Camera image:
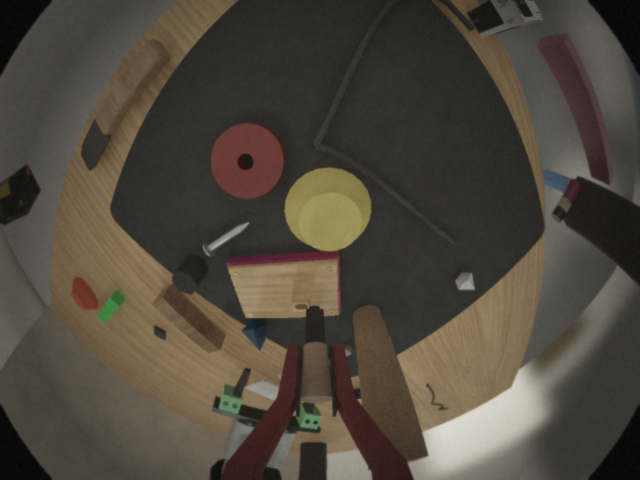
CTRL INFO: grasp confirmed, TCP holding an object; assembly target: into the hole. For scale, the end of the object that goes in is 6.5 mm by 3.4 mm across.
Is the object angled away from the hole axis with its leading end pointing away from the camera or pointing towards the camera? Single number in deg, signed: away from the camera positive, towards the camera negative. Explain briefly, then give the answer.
Leading end at (314, 307)
50 mm back along its center line: (316, 386)
If it were straight, that would be at (315, 384)
The difference has a component of 2.2 px away from the camera
At about 0.9 px/mm, that's 2.2 / 0.9 = 2.4 mm
Its back end leans asin(2.4 / 50) = 3° that way, so its leading end points towards the camera
Answer: -3
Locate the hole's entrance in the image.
(301, 307)
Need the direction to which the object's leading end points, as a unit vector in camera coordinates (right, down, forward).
[-0.03, -0.50, 0.86]
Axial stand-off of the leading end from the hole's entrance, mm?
0.7 mm
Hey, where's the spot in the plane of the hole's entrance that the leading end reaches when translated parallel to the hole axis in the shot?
(314, 306)
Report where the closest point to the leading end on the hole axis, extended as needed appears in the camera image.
(301, 307)
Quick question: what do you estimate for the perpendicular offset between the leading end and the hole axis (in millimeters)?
7.8
